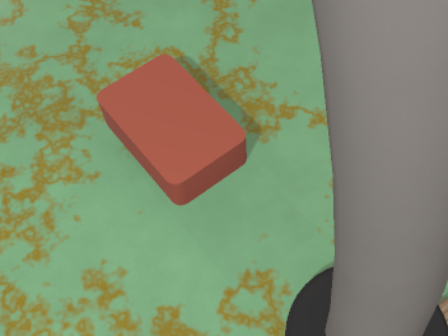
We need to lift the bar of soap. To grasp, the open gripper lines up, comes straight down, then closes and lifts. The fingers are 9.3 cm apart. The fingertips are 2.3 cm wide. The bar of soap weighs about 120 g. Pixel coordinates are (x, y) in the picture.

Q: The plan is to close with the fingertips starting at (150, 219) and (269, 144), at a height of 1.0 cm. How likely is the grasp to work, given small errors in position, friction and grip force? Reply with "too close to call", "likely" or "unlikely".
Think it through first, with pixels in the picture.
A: Way in: clear.
The fingers overlap it by 1.7 cm from their tips.
Width at the pads: 5.9 cm
Once gripped, the pads press on it head-on.
Weight: about 120 g
Center of mass: (172, 127), 4.4 cm horizontally from the middle of where it's gripped
The pads can hold that.
Answer: likely
